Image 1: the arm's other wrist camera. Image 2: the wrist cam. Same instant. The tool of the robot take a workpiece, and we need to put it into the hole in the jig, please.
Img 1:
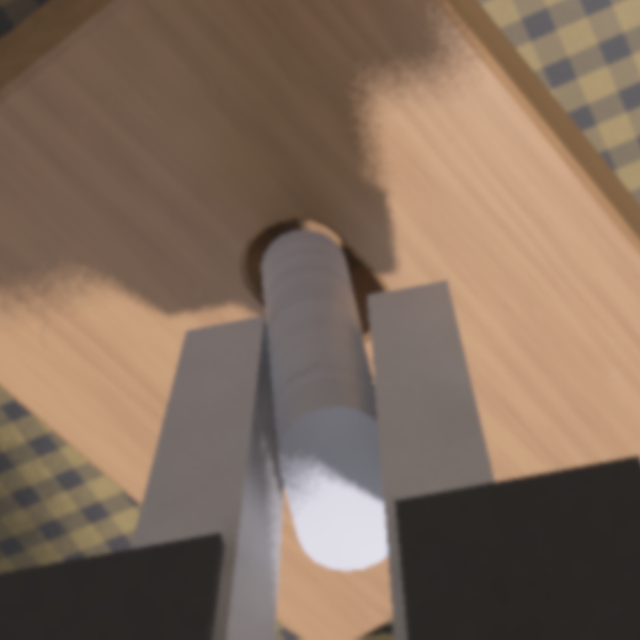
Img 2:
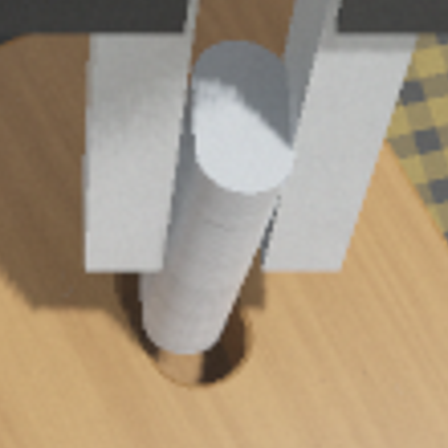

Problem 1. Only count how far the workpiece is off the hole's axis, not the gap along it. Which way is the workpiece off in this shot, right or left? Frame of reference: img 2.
It's off to the left.

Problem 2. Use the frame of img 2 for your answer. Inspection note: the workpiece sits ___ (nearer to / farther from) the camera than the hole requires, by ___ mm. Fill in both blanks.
Farther from, 1.1 mm

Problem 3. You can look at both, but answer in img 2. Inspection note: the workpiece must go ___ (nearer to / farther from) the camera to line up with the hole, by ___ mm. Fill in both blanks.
Nearer to, 1.1 mm

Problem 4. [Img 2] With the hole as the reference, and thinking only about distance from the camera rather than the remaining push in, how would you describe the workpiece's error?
Further from the camera than the target

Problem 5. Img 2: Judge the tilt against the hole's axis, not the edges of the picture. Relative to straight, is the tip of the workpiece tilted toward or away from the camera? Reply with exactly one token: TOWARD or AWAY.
TOWARD

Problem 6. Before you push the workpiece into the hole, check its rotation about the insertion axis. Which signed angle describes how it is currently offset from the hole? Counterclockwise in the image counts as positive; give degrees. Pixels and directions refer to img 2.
-27°

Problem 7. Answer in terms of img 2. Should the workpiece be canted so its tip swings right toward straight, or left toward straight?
Right

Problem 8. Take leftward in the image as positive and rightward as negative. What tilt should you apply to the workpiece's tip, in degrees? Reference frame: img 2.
-2°
